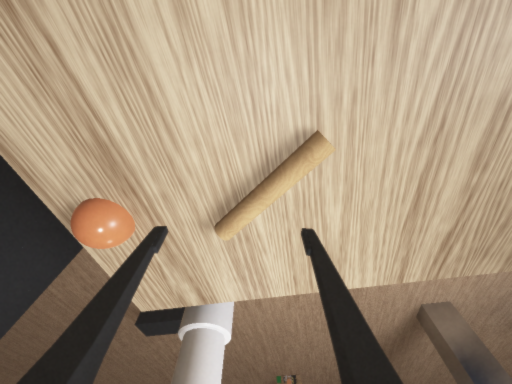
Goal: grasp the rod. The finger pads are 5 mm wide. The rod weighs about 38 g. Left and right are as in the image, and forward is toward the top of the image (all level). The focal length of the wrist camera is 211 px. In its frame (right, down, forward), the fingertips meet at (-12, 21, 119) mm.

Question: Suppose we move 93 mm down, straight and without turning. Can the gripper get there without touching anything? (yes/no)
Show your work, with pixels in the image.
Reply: Path of the gripper's tip: (234, 229) to (243, 161)
Height above the table: 100 mm to 7 mm
After 78 mm, a finger hits the rod at (290, 171).
Answer: no
